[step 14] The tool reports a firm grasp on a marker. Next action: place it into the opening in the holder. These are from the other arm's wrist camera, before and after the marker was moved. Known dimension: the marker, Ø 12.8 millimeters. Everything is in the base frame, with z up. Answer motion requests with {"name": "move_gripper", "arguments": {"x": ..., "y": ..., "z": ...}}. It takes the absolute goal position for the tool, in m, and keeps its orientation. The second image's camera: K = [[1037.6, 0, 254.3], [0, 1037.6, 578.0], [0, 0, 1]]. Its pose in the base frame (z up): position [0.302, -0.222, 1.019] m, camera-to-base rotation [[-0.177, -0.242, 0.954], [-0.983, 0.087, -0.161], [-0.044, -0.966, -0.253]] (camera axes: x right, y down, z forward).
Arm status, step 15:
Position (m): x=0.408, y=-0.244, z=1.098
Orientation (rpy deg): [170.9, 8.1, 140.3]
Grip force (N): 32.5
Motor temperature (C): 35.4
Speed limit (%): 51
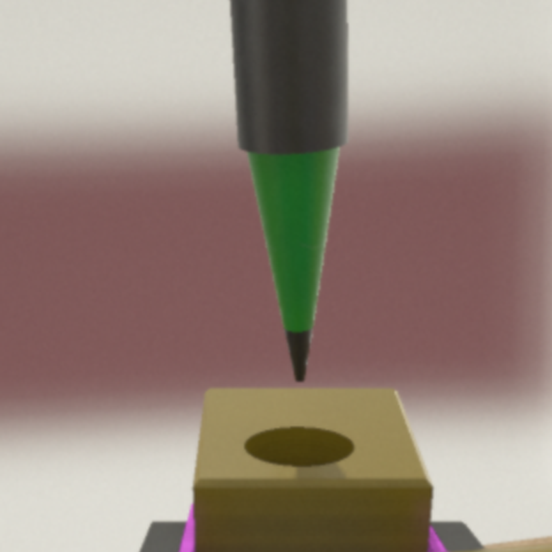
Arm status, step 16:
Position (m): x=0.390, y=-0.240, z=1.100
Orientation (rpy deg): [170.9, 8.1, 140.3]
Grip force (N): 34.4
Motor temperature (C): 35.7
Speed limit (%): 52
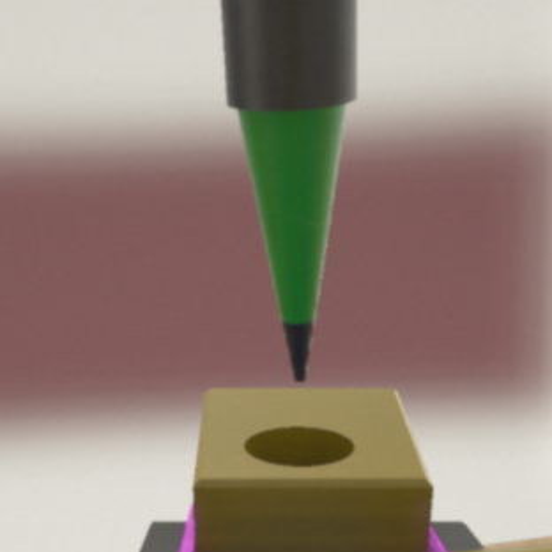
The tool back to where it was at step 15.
{"name": "move_gripper", "arguments": {"x": 0.408, "y": -0.244, "z": 1.098}}
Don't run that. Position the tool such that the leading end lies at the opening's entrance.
{"name": "move_gripper", "arguments": {"x": 0.400, "y": -0.242, "z": 1.091}}
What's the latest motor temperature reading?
35.7 C
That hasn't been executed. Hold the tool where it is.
{"name": "move_gripper", "arguments": {"x": 0.390, "y": -0.240, "z": 1.100}}
